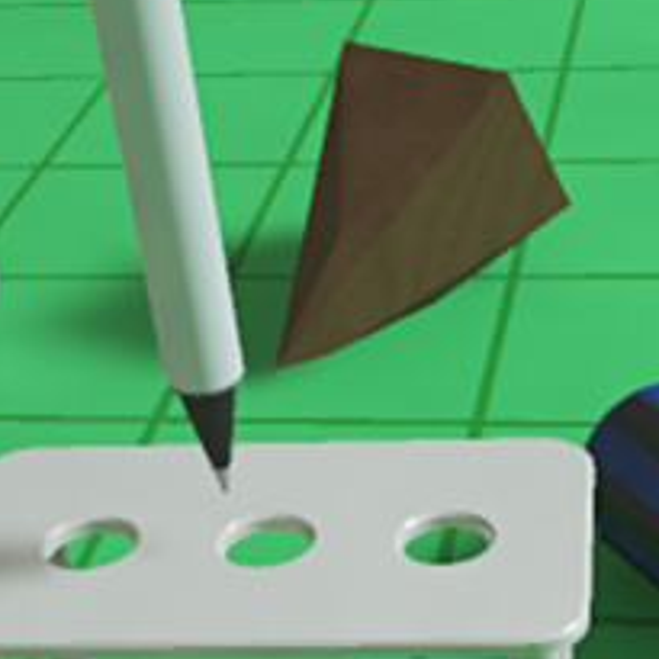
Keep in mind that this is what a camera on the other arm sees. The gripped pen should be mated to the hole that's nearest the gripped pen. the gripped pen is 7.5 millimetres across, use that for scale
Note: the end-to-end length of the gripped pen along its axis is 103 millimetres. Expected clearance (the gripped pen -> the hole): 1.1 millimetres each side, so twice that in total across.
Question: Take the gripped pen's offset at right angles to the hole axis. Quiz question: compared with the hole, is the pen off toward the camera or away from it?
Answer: Away from it
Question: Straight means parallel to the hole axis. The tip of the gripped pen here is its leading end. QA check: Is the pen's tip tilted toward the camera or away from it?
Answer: The tip is tilted 1.7° away from the camera.
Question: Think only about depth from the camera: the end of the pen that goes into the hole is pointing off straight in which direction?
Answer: Away from the camera
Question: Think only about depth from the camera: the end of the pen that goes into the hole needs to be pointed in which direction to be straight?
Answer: Toward the camera
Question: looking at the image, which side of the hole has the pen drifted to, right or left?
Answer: left
